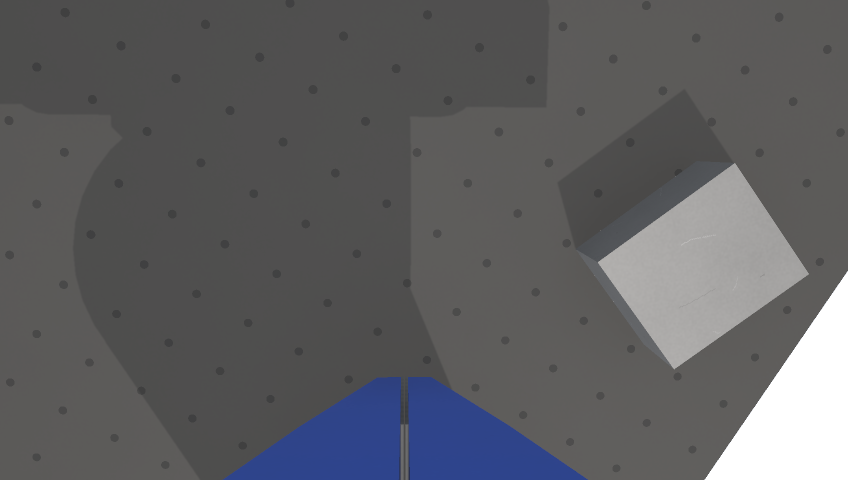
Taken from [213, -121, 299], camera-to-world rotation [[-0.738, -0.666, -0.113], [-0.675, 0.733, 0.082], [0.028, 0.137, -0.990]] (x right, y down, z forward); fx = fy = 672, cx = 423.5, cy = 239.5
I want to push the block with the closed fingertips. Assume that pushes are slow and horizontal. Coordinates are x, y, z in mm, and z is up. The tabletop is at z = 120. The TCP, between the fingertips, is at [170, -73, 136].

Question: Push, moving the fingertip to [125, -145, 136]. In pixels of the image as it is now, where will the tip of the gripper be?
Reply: [726, 312]

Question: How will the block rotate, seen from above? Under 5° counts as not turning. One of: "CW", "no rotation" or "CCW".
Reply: CCW
